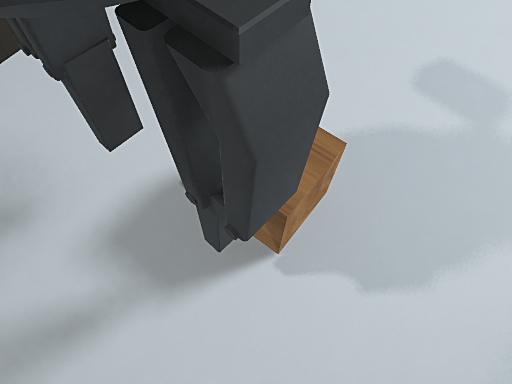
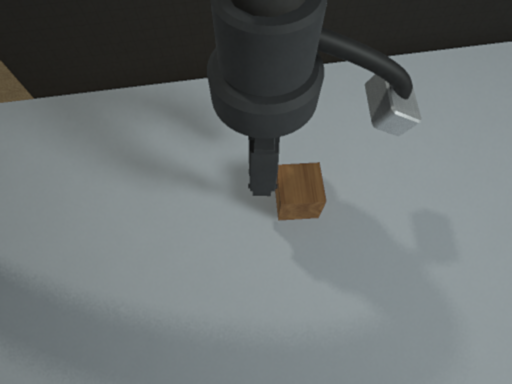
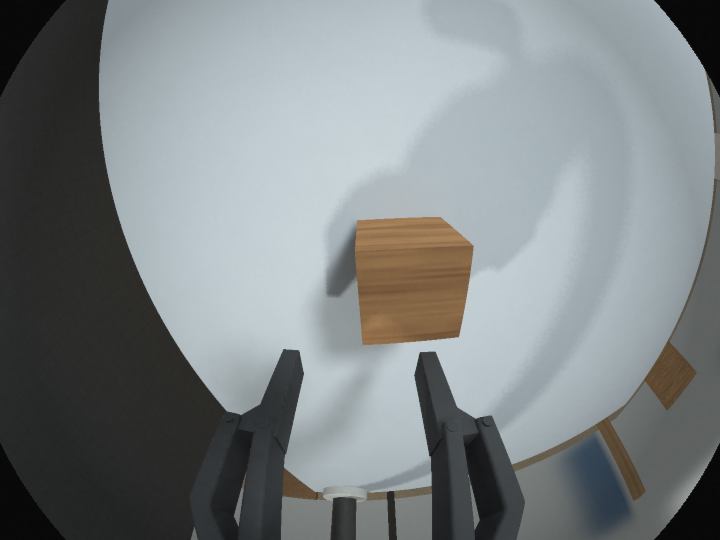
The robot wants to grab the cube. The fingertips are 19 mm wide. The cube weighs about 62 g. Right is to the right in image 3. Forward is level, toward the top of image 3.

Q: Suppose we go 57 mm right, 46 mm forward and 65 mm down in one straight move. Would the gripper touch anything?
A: Yes.
